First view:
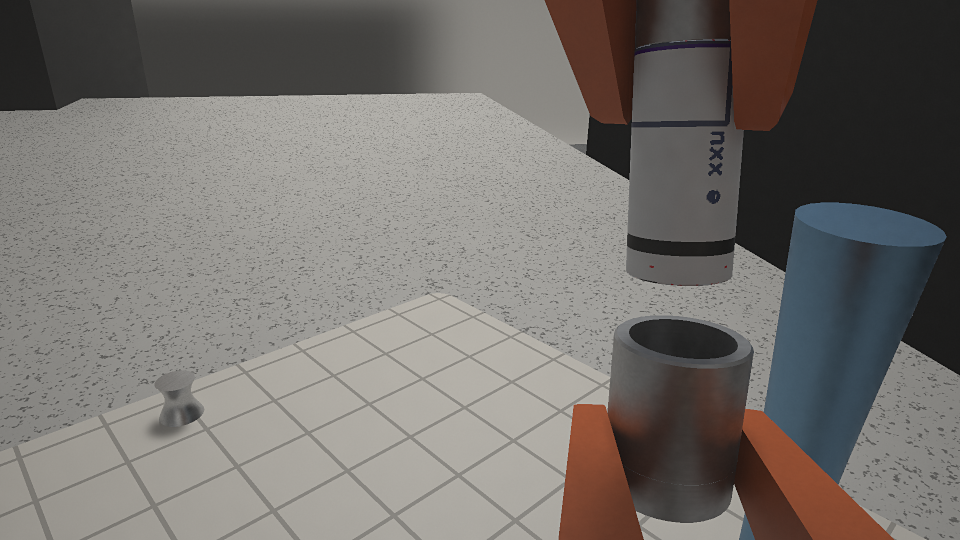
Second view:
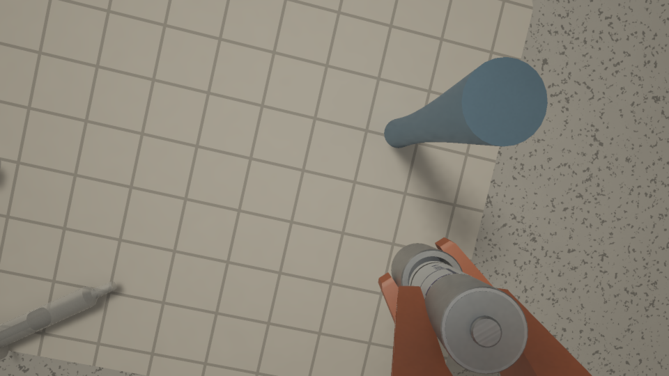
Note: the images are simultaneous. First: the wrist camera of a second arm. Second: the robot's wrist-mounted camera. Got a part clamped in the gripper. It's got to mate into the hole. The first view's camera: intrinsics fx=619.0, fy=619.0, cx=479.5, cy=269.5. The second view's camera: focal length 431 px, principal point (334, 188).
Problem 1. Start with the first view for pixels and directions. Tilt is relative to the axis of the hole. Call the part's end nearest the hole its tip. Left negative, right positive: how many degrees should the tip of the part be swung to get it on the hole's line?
-3°
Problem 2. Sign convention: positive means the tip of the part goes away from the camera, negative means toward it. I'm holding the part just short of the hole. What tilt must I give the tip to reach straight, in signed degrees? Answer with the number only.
3
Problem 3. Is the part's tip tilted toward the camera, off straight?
Yes.
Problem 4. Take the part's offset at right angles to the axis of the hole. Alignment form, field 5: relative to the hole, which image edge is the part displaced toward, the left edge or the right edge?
Left edge
